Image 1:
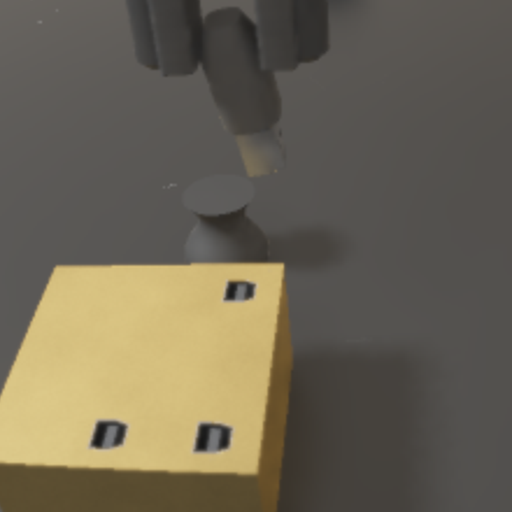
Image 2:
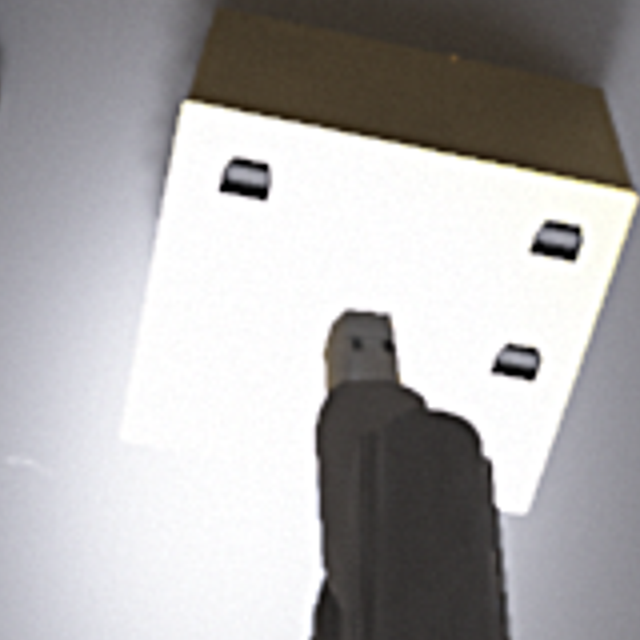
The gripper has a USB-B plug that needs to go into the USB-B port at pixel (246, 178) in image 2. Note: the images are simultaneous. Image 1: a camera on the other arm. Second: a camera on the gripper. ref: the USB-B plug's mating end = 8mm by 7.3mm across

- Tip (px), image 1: (268, 162)
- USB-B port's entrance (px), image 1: (240, 291)
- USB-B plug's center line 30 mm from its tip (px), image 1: (228, 38)
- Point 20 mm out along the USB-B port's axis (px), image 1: (231, 227)
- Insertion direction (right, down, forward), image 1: [0.10, 0.73, 0.68]
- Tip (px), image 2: (361, 329)
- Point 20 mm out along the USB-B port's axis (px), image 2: (231, 255)
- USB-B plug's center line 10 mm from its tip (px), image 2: (368, 399)
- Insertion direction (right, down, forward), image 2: [0.00, -0.40, 0.92]
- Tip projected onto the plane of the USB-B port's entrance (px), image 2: (369, 125)
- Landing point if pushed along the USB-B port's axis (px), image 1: (285, 334)
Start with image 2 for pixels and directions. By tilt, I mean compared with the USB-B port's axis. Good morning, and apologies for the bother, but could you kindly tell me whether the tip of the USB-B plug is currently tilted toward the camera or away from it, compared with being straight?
Toward
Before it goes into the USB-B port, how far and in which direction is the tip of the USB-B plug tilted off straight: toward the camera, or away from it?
9° toward the camera
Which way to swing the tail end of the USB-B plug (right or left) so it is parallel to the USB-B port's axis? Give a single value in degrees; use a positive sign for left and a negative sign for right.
7
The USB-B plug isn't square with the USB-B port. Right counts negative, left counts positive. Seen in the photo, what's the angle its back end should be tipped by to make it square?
7°
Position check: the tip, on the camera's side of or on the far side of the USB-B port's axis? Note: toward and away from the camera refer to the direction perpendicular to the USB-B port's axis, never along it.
Camera's side
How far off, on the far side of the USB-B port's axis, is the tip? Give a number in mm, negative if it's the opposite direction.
-11
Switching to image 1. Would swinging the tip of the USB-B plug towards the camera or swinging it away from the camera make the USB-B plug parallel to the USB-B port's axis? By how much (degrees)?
Towards, 7°
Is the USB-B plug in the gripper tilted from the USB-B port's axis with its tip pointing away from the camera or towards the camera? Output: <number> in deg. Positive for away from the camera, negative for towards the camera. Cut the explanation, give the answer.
7
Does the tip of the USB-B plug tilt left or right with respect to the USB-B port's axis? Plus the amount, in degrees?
Right, 9°
